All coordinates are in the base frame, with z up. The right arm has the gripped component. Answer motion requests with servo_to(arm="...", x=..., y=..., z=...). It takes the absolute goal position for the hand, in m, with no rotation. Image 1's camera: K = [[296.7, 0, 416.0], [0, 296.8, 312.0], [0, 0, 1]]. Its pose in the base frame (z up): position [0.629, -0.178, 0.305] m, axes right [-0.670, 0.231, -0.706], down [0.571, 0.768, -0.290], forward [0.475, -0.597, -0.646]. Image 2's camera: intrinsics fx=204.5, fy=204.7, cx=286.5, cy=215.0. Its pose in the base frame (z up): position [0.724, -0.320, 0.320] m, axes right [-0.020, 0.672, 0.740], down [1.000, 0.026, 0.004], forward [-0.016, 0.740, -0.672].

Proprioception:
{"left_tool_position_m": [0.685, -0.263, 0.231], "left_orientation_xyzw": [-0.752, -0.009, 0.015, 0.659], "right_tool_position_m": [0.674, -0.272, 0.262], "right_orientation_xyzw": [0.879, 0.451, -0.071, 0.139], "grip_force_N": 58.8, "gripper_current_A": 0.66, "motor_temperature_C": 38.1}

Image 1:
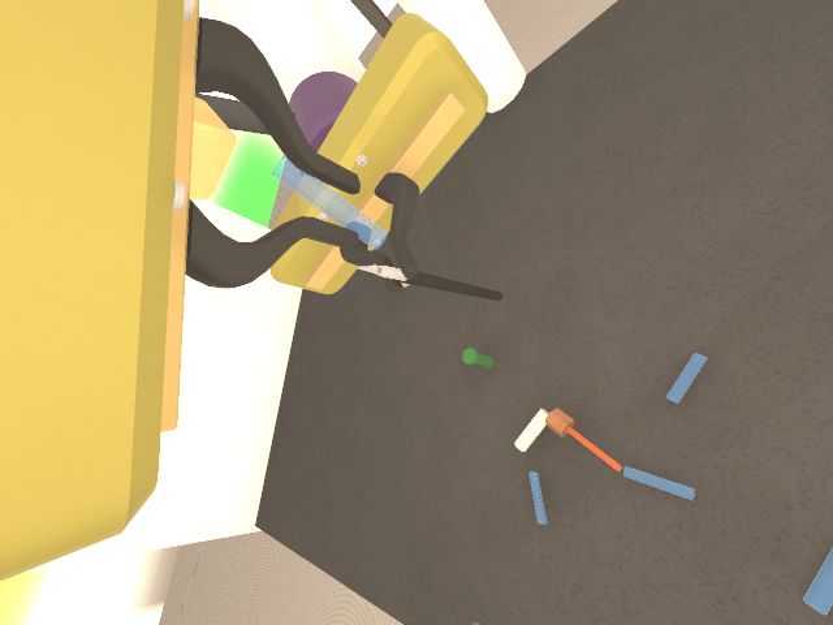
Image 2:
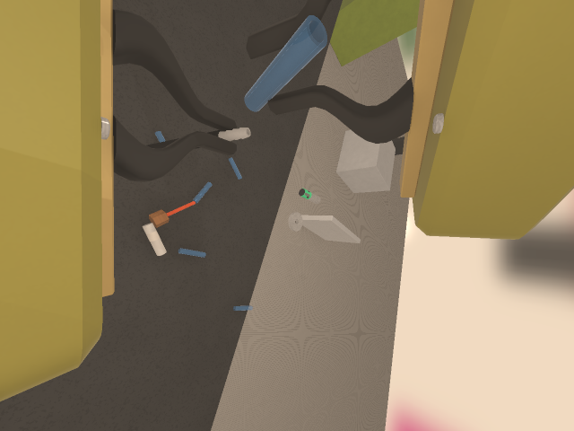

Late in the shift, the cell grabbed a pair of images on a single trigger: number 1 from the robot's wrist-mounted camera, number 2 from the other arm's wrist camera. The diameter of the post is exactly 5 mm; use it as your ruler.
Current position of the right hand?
[0.674, -0.272, 0.262]

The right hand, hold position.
servo_to(arm="right", x=0.674, y=-0.272, z=0.262)
